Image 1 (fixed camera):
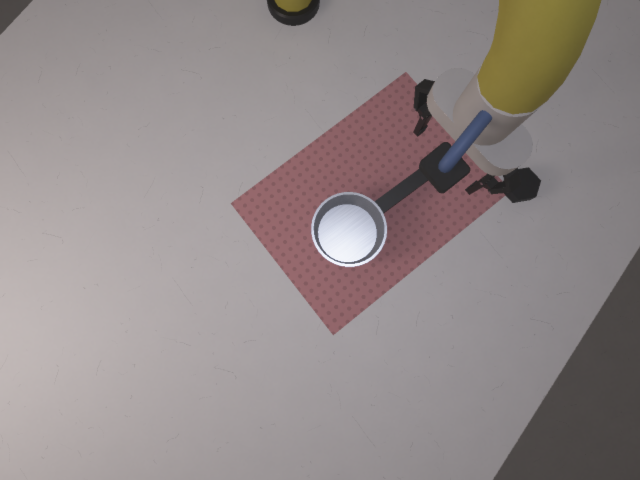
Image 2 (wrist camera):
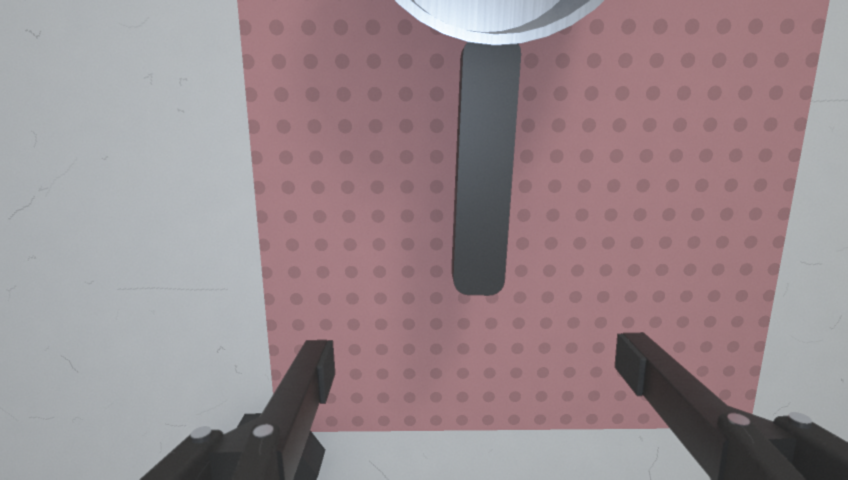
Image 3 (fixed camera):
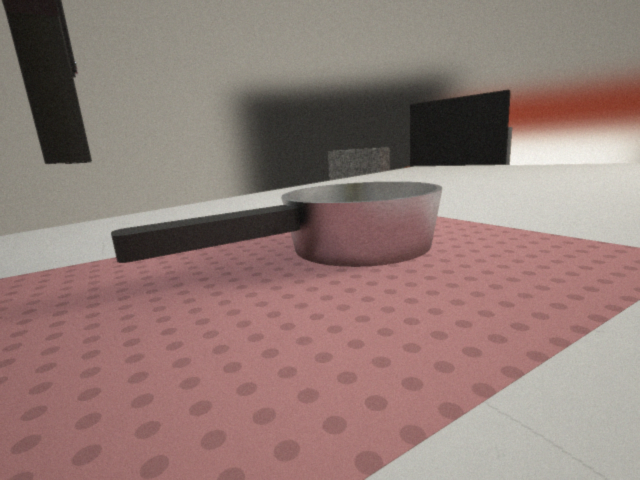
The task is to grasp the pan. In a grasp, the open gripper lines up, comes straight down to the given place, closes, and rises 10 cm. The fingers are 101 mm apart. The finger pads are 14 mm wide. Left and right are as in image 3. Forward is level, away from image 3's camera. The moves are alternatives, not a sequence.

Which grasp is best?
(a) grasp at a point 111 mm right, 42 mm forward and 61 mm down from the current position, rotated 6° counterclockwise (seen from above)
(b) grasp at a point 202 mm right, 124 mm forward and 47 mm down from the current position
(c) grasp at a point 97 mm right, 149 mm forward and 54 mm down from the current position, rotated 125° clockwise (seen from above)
(a)

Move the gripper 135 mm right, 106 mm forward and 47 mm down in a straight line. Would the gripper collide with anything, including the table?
Yes.
